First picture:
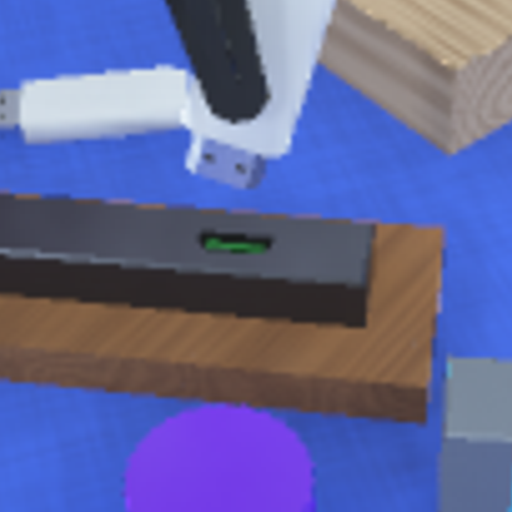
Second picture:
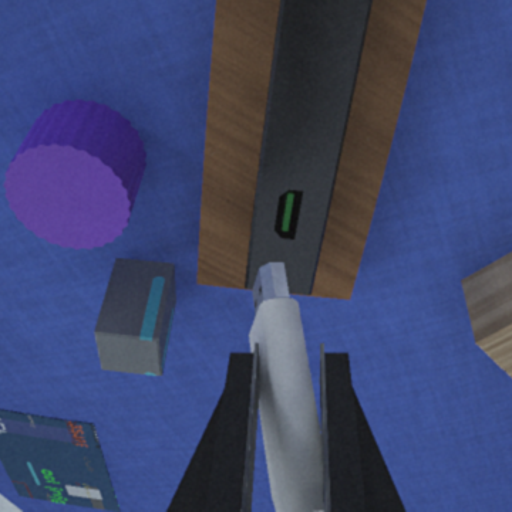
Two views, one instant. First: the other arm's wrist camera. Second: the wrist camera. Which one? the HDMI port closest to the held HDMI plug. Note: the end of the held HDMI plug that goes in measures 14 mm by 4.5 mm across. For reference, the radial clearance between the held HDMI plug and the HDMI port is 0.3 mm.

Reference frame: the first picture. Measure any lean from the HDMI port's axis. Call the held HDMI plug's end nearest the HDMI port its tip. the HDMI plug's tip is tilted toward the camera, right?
yes

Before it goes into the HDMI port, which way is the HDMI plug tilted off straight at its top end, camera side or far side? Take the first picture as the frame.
Far side

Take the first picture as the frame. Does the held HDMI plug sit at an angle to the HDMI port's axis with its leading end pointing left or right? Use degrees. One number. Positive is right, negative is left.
-18

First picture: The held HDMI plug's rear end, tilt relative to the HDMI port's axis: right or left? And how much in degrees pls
18 degrees right

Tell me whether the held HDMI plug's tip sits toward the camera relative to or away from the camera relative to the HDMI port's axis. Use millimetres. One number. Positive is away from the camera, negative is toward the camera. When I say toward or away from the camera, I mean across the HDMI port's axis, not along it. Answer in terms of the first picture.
-3.8

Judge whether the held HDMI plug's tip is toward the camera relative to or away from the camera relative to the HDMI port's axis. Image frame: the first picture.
toward
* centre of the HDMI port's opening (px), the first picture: (234,243)
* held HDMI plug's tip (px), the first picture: (222,176)
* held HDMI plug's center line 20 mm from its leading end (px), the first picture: (249,85)
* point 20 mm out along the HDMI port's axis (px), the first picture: (228,167)
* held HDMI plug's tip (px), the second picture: (266,278)
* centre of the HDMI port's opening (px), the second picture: (287,215)
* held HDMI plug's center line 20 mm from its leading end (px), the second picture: (280,369)
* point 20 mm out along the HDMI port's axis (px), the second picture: (285,276)
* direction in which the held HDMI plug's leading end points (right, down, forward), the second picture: [-0.16, -0.78, 0.61]
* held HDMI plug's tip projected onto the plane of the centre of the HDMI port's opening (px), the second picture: (270,212)
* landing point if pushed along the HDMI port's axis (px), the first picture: (229,257)

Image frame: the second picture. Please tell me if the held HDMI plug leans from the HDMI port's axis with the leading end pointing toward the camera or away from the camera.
toward
